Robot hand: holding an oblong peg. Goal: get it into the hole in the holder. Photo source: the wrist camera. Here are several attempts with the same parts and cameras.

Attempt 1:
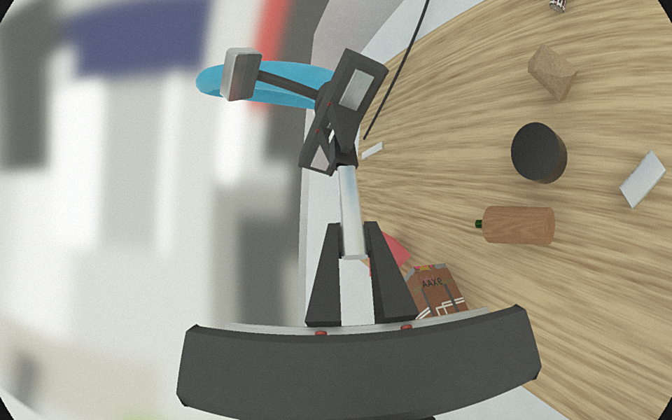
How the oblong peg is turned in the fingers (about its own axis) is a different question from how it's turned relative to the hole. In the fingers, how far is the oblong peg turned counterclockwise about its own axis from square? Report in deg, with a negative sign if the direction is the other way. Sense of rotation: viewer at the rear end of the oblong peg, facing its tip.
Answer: 0
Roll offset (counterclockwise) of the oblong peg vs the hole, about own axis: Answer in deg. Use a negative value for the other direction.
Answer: 25
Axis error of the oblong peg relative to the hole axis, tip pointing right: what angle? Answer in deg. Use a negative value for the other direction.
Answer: 0
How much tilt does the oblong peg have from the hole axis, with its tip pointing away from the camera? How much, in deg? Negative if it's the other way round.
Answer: 0

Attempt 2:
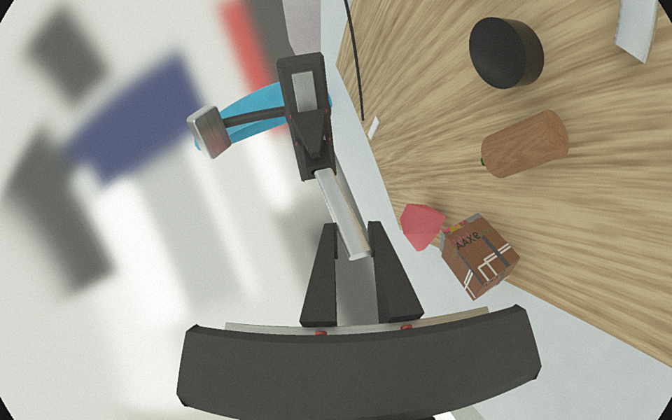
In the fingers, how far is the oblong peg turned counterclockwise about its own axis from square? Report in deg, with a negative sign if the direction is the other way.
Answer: 0
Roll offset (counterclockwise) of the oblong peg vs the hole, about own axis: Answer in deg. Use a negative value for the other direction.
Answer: -3
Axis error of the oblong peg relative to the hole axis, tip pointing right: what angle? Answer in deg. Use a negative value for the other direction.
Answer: -8
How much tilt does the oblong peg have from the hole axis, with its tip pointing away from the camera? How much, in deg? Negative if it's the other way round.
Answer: 0

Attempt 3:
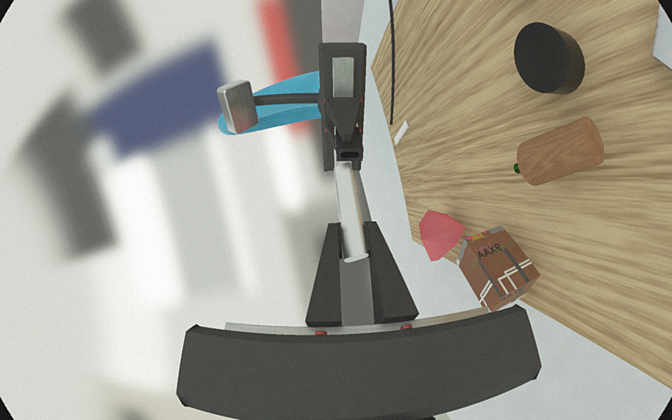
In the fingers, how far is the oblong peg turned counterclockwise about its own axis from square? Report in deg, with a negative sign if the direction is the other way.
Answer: 23
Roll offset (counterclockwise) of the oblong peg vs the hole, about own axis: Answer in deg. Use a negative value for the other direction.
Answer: 24
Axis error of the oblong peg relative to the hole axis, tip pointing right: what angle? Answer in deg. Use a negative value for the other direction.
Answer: -2
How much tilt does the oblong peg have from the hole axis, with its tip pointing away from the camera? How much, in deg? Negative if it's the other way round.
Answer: -4

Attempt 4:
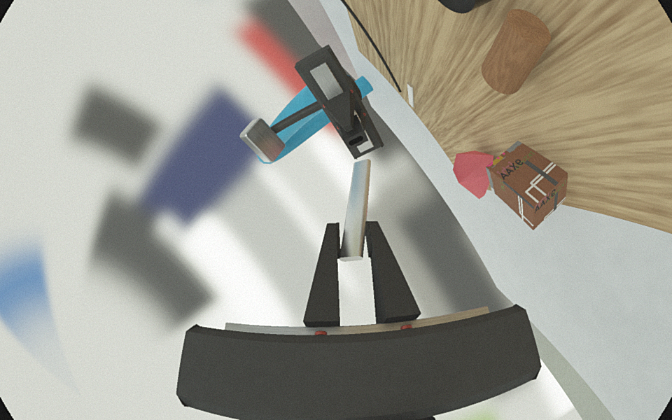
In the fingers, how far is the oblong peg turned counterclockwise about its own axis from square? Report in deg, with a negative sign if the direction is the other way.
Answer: 26
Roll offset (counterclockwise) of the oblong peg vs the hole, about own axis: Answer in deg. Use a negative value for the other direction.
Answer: -2
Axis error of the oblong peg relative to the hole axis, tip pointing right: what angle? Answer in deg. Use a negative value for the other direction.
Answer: 15
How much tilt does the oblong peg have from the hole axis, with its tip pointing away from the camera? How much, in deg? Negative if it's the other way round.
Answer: -3
